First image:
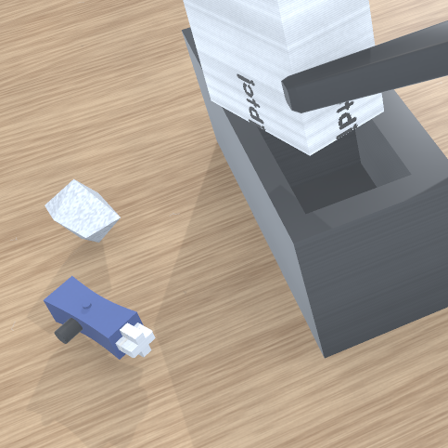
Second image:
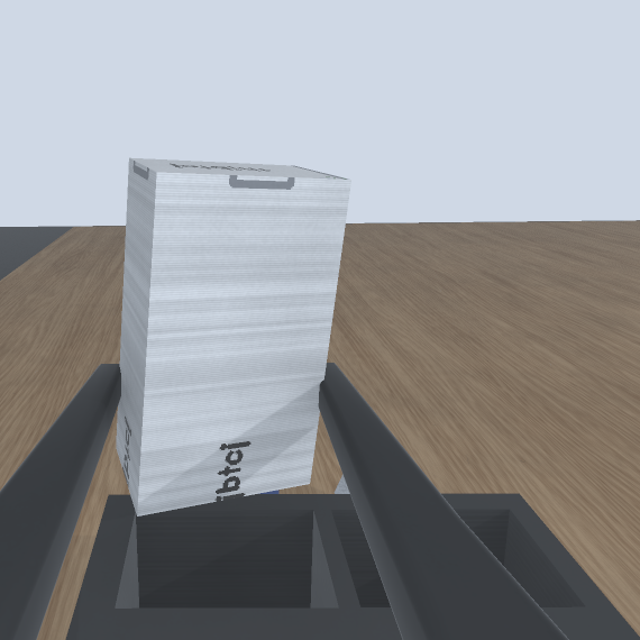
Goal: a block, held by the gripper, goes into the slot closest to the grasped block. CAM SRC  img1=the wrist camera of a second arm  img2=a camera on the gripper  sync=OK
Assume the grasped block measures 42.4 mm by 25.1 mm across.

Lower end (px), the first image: (295, 106)
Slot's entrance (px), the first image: (327, 144)
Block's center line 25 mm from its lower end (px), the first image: (277, 19)
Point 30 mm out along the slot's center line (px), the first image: (309, 55)
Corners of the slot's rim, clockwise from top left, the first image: (251, 116), (346, 84), (411, 174), (305, 214)
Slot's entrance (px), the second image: (225, 553)
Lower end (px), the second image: (210, 465)
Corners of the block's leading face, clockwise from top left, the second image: (115, 447), (265, 426), (309, 484), (137, 516)
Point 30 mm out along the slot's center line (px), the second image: (225, 440)
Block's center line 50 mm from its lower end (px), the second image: (227, 273)
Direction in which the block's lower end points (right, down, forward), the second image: [-0.08, 0.97, 0.22]
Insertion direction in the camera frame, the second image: [0.01, 0.98, 0.19]
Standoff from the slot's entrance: 19 mm
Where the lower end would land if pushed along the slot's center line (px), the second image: (210, 531)
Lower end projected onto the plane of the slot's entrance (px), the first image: (308, 160)

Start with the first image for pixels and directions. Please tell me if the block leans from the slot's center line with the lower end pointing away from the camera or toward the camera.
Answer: Toward

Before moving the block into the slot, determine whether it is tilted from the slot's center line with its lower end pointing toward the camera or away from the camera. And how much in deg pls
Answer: Toward, 5.3°

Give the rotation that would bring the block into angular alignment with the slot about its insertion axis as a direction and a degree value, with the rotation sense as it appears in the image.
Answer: clockwise 20.5 deg

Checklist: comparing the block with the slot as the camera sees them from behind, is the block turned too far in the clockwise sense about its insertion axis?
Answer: No

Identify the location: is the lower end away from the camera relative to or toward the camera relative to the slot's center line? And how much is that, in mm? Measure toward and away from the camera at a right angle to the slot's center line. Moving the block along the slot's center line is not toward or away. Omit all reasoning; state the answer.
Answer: Toward, 5 mm

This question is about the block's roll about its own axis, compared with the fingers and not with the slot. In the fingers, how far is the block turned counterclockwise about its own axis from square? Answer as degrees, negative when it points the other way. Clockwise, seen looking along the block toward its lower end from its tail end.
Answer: +20.4

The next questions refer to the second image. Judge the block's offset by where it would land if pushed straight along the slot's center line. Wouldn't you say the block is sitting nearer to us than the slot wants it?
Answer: No

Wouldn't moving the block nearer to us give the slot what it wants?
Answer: Yes
